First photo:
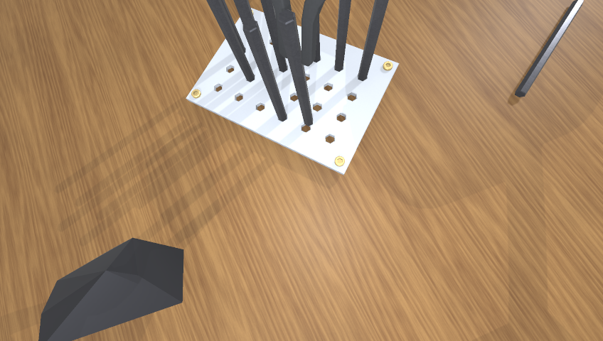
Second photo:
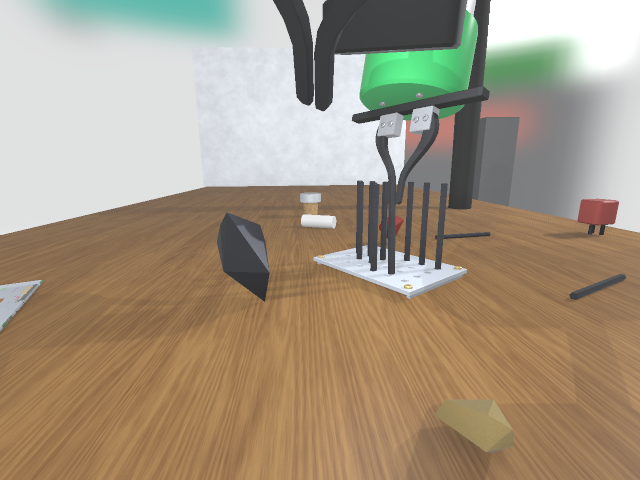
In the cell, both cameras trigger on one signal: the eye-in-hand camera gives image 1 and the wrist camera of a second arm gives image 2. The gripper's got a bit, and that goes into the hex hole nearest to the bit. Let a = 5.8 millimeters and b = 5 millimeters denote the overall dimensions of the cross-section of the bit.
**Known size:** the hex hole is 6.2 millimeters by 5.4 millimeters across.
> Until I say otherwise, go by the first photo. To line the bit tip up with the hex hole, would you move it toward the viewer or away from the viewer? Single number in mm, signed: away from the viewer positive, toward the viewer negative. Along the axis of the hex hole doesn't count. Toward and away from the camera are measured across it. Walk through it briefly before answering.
The first photo: lower end at [308, 122], hex hole at [305, 127]
The second photo: lower end at [391, 273], hex hole at [388, 275]
Let g be the gap along the axis, d the offset away from the first photo's camera, and s the offset to the right in the first photo
s ≈ 2.3 mm
In the first photo it looks 2.8 mm out along the axis: 0.39 g + 0.92 d - 0.02 s = 2.8
In the second photo it looks 1.1 mm out along the axis: 0.94 g + 0.33 d - 0.02 s = 1.1
Solving: g = 0.2 mm, d = 3.0 mm
Answer: -3.0
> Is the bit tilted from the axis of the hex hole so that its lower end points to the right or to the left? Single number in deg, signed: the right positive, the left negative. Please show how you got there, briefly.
Lower end at [308, 122]
50 mm back along its center line: [298, 73]
If it were straight, that would be at [302, 73]
The difference has a component of 3.8 px to the left
At about 2.37 px/mm, that's 3.8 / 2.37 = 1.6 mm
Its tail end leans asin(1.6 / 50) = 2° that way, so its lower end points to the right
Answer: 2
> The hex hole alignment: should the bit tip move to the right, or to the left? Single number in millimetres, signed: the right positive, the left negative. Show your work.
Lower end at [308, 122], hex hole at [305, 127]
Gap along the axis ≈ 0.2 mm
Pushed straight in, it lands at [308, 122]
Its miss has a component of 3.8 px to the right
Scale that way ≈ 1.64 px/mm
Offset = 3.8 / 1.64 = 2.3 mm
Answer: -2.3
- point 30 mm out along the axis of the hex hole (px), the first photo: [301, 103]
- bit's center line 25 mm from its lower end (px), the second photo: [391, 244]
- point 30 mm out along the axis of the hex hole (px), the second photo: [389, 239]
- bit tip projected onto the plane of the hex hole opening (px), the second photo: [391, 274]
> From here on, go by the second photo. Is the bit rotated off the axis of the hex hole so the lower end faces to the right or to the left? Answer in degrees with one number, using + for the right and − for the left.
2
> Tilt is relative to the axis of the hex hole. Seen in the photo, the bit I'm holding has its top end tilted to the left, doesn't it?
Yes
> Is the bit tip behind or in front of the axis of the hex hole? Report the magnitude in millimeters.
2.8 mm behind
